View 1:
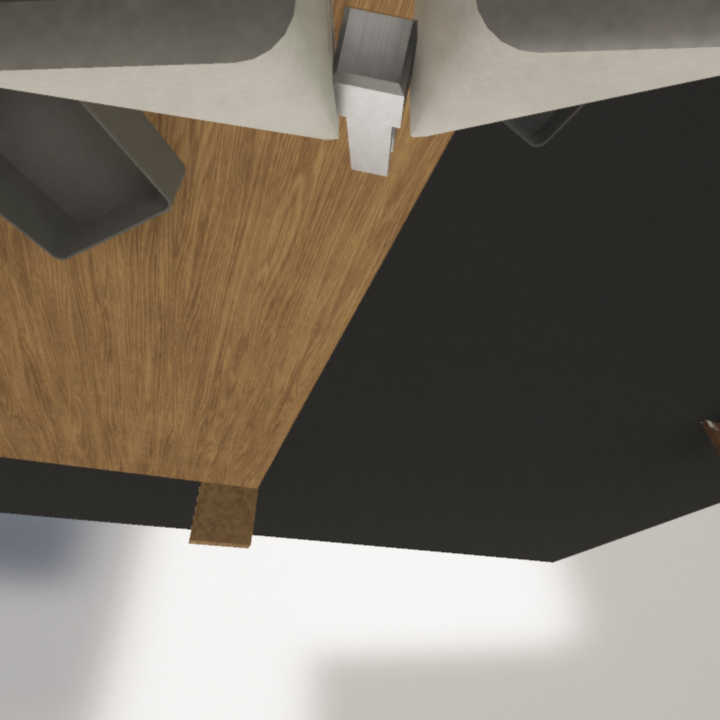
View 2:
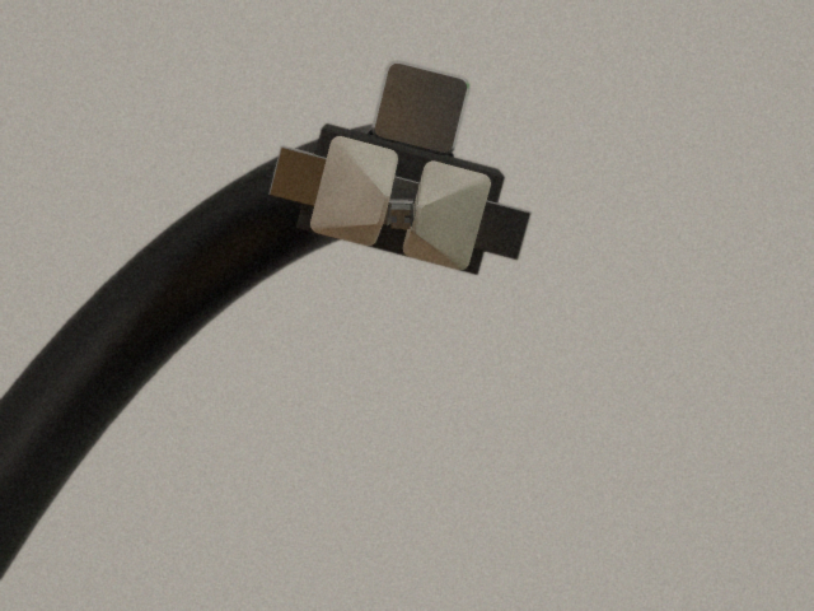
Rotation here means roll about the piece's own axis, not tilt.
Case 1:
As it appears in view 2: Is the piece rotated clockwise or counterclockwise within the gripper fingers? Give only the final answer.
Counterclockwise

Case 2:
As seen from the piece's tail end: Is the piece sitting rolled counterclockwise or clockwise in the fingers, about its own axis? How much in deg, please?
Clockwise, 13 deg

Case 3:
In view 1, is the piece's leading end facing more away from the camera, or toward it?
Away

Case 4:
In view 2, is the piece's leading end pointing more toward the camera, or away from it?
Toward
